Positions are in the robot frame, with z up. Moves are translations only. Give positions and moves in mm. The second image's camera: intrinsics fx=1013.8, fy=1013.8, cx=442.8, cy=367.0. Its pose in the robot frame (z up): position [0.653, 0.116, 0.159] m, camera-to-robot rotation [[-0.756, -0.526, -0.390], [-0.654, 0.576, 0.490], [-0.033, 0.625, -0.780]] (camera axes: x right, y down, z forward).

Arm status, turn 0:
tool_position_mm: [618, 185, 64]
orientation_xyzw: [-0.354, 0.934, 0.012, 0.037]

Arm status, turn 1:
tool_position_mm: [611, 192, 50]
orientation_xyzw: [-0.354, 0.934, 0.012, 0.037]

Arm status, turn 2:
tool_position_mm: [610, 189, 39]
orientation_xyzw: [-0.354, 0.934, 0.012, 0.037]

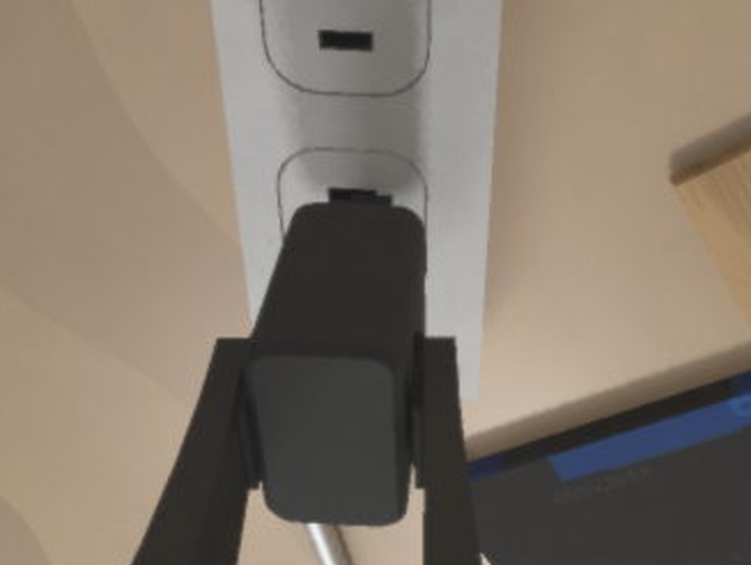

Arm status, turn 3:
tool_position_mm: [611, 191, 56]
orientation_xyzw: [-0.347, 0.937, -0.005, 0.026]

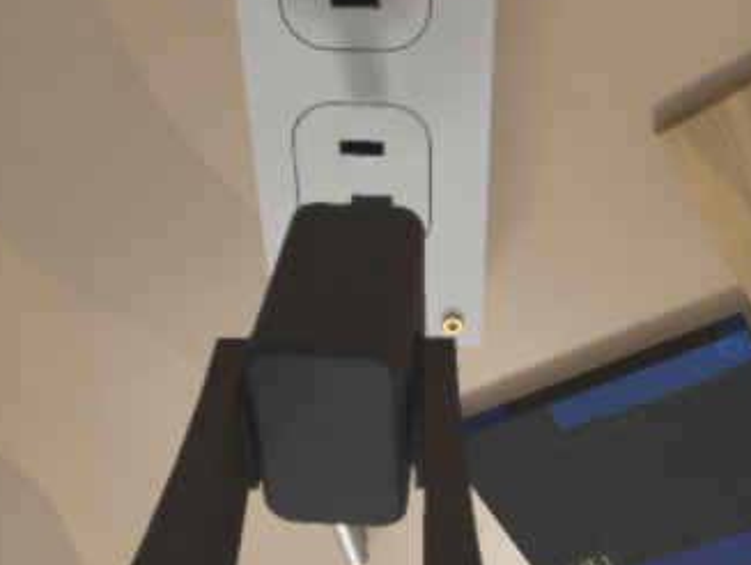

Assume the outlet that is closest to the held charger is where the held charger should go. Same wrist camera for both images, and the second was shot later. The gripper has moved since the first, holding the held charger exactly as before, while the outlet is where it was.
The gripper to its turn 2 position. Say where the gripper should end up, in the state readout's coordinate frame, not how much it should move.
[610, 189, 39]
